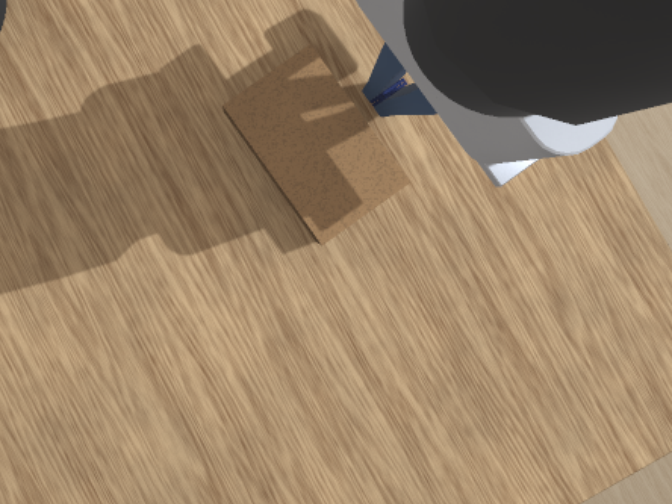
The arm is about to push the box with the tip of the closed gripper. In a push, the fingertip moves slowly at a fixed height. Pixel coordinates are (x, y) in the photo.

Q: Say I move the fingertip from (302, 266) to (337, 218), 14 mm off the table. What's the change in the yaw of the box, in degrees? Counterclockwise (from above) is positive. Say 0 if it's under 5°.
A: 18
